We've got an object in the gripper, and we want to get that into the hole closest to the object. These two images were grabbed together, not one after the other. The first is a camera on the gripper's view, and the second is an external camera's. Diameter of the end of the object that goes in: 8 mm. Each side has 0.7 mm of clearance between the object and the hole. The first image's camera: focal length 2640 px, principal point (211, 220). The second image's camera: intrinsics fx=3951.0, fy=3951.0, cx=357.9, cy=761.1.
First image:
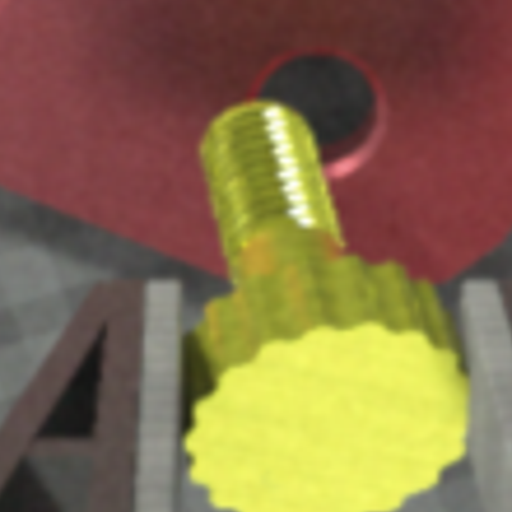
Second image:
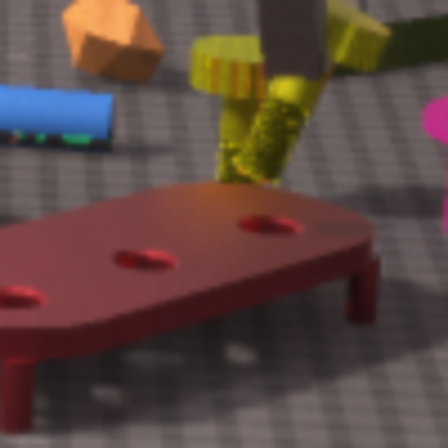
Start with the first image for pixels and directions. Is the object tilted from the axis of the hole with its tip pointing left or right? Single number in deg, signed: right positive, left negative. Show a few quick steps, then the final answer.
Tip at (254, 141)
20 mm back along its center line: (307, 337)
If it were straight, that would be at (258, 256)
The difference has a component of 43.8 px right
At about 15.18 px/mm, that's 43.8 / 15.18 = 2.9 mm
Its back end leans asin(2.9 / 20) = 8° that way, so its tip points left
Answer: -8
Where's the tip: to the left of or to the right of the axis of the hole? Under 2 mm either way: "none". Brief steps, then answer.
Tip at (254, 141), hole at (316, 113)
Gap along the axis ≈ 9.1 mm
Pushed straight in, it lands at (253, 96)
Its miss has a component of 62.2 px left
Scale that way ≈ 13.27 px/mm
Offset = 62.2 / 13.27 = 4.7 mm
Answer: Left
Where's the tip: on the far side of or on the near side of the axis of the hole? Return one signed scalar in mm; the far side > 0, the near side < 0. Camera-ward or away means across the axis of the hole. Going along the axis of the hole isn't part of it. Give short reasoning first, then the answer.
The first image: tip at (254, 141), hole at (316, 113)
The second image: tip at (255, 174), hole at (268, 225)
Let g be the gap along the axis, d the offset away from the first image's camera, and s the offset to the right in the first image
s ≈ -4.7 mm
In the first image it looks 1.6 mm out along the axis: 0.37 g + 0.93 d + 0.03 s = 1.6
In the second image it looks 7.6 mm out along the axis: 0.96 g - 0.05 d + 0.27 s = 7.6
Solving: g = 9.1 mm, d = -1.8 mm
Answer: -1.8
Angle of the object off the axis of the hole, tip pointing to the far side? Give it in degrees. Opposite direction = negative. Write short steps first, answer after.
Tip at (254, 141)
20 mm back along its center line: (307, 337)
If it were straight, that would be at (258, 256)
The difference has a component of 92.9 px to the far side
At about 13.71 px/mm, that's 92.9 / 13.71 = 6.8 mm
Its back end leans asin(6.8 / 20) = 20° that way, so its tip points to the near side
Answer: -20
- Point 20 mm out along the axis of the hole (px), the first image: (326, 220)
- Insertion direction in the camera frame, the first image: [0.00, -0.40, 0.92]
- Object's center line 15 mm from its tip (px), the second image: (297, 86)
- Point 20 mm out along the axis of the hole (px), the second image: (277, 100)
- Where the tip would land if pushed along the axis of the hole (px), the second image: (251, 232)
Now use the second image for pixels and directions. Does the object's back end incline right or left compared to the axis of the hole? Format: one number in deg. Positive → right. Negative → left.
21
